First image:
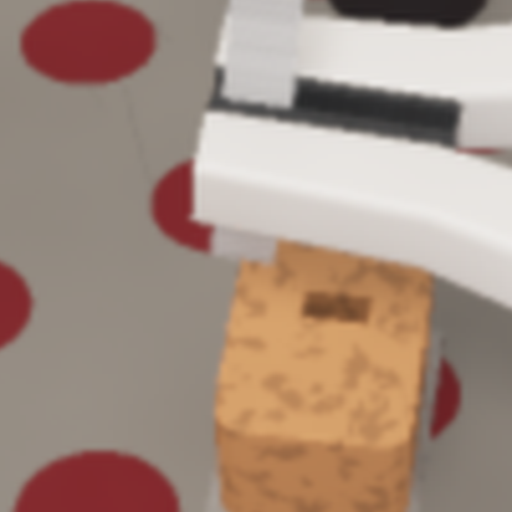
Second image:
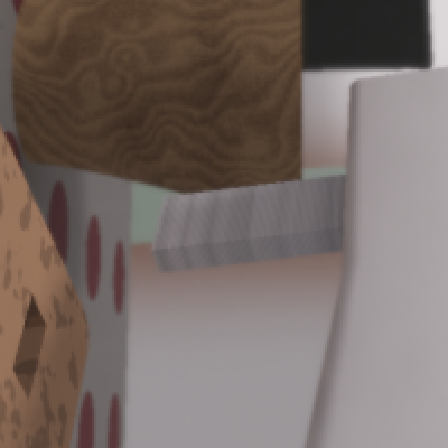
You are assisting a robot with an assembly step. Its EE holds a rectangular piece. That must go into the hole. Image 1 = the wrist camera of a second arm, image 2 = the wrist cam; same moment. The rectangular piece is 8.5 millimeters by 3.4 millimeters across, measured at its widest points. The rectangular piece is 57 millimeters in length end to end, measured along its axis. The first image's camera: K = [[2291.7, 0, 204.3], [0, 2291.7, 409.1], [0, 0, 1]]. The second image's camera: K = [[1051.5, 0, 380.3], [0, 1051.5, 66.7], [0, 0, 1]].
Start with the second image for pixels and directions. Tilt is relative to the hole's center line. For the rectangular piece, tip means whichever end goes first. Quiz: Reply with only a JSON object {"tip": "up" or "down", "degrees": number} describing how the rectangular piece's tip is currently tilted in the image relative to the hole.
{"tip": "up", "degrees": 3}
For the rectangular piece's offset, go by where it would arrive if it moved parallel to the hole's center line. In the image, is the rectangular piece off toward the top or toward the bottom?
Top
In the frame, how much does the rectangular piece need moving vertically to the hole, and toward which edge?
9.0 mm, toward the bottom edge
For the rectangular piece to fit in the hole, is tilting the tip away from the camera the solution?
No
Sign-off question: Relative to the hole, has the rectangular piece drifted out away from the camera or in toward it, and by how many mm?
Out away from the camera, 9.2 mm
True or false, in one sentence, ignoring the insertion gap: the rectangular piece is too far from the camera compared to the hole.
True, it is too far from the camera.
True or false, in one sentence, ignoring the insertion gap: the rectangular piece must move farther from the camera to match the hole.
False, it must not move farther from the camera.
